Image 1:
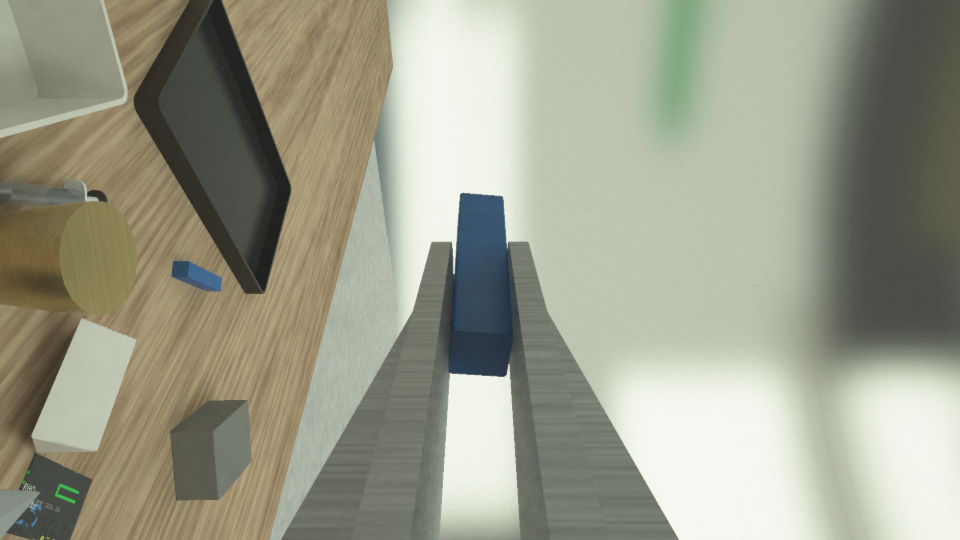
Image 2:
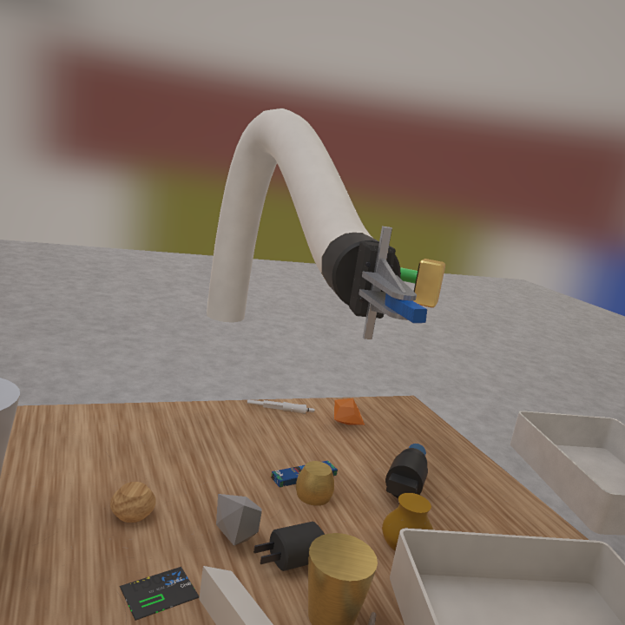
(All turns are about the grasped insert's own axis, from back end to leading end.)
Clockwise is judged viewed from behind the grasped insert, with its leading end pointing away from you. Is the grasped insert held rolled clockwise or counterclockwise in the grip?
Clockwise
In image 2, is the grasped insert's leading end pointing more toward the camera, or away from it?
Toward
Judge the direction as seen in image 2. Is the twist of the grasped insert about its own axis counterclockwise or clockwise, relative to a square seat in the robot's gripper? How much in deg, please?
Counterclockwise, 5°
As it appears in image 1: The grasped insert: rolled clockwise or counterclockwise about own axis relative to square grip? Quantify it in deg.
Clockwise, 5°
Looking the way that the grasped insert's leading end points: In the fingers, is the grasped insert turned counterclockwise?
No
